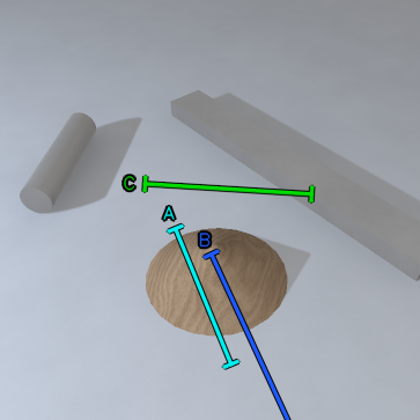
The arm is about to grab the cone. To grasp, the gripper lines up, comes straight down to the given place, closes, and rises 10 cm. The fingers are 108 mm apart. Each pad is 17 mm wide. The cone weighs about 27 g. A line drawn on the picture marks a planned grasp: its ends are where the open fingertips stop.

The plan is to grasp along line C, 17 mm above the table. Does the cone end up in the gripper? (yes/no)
no
